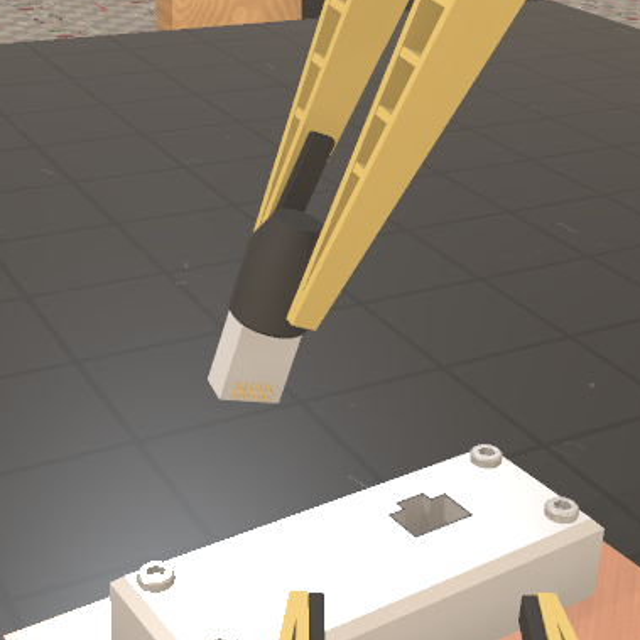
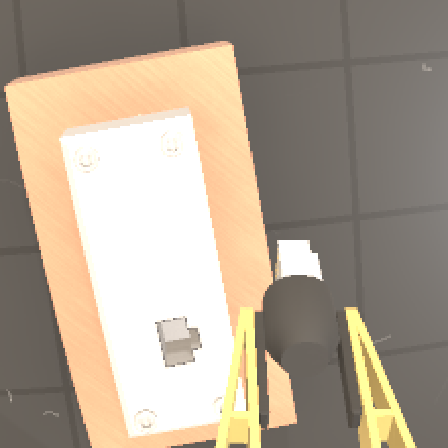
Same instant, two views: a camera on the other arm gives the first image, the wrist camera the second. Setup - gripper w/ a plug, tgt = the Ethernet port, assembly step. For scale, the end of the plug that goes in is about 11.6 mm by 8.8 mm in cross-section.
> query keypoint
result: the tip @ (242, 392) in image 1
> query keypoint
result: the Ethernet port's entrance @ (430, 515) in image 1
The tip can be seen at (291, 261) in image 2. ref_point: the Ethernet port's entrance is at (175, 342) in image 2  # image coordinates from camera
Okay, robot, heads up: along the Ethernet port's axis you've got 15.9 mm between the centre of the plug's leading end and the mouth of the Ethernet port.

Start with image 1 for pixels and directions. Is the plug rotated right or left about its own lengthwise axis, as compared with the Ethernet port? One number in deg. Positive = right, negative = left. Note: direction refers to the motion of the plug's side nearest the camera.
-11
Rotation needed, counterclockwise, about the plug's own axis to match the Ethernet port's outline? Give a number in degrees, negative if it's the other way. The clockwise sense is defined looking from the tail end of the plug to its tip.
+11
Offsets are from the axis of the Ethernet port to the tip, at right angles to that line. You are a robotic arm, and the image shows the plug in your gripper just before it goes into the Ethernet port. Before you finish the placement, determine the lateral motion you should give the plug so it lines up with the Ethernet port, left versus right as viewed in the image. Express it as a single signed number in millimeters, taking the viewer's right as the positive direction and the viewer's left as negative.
+34 mm
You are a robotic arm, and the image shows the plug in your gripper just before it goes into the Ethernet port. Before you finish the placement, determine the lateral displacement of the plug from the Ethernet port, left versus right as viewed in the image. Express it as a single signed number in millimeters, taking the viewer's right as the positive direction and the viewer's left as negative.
-34 mm
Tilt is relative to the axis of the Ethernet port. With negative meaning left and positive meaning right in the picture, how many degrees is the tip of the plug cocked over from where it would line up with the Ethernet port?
-15°
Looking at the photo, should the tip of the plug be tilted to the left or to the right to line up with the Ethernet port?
To the right.
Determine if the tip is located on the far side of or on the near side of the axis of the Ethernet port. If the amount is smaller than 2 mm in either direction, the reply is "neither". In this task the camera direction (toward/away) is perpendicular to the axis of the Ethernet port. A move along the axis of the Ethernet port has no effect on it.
Far side
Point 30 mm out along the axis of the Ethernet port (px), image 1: (444, 363)
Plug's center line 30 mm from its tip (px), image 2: (303, 346)
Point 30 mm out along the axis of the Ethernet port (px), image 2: (179, 398)
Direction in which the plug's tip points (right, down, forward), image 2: [-0.03, -0.37, 0.93]
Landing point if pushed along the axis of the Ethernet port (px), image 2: (280, 241)
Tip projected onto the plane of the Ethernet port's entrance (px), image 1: (241, 468)
